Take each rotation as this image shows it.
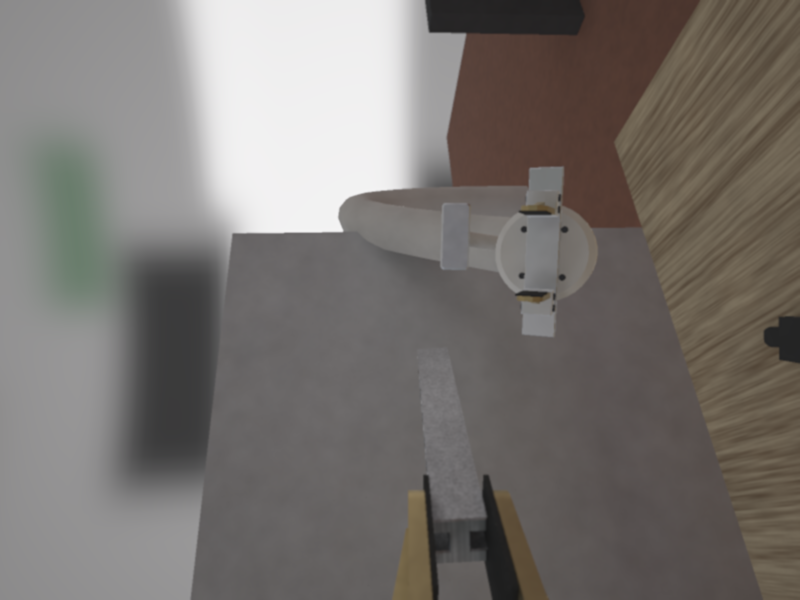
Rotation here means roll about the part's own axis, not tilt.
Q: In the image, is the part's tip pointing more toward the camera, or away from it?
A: Away
